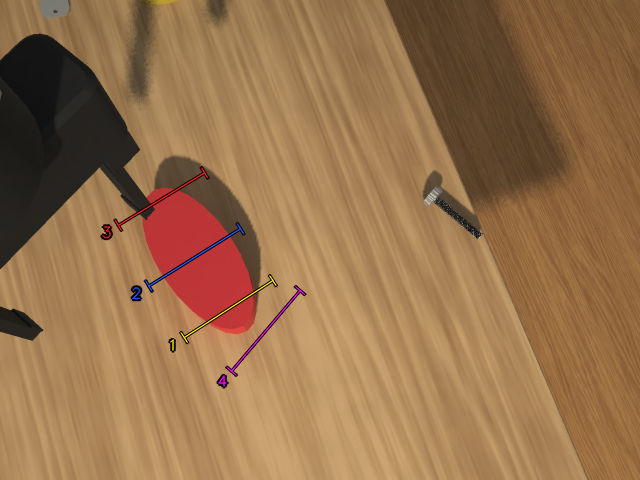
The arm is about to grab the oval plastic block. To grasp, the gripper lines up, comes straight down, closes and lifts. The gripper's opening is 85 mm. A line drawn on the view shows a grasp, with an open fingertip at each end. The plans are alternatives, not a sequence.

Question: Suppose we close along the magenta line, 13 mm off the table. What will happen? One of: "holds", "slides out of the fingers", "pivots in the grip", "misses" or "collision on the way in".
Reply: misses

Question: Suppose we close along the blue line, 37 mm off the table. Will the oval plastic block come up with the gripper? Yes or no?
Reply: No

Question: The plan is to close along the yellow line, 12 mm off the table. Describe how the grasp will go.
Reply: It's held firmly, and lifts cleanly.
